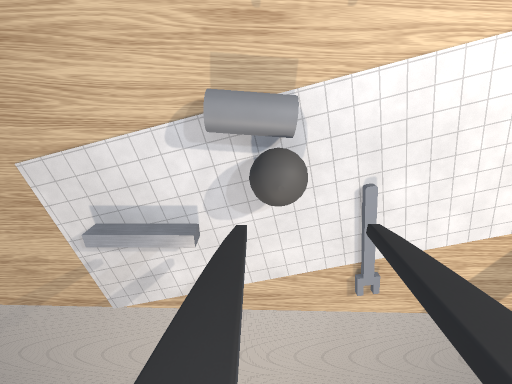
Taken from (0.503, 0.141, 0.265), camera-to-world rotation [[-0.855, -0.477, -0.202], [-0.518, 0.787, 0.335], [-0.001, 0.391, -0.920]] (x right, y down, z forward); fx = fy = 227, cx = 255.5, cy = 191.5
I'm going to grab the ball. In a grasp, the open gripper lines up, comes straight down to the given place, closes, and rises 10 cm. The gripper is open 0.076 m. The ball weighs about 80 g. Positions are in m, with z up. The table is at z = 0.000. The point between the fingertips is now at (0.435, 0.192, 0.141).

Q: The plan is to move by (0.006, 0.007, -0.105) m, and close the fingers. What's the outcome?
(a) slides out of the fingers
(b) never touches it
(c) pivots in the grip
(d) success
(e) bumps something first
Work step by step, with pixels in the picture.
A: Open fingertips: (242, 178) and (314, 177)
Their height above the table: 0.037 m
Way in: clear.
The fingers overlap it by 0.027 m from their tips.
Width at the pads: 0.062 m
Once gripped, the pads press on it about 10° from head-on.
Weight: about 80 g
Center of mass: (278, 177), 0.002 m horizontally from the middle of where it's gripped
The pads can hold that.
Answer: d

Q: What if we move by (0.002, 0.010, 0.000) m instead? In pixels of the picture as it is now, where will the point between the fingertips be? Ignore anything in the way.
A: (295, 238)

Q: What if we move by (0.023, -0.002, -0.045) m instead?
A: (273, 183)

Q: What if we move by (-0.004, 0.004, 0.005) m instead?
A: (310, 241)

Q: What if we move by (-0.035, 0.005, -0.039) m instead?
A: (327, 227)
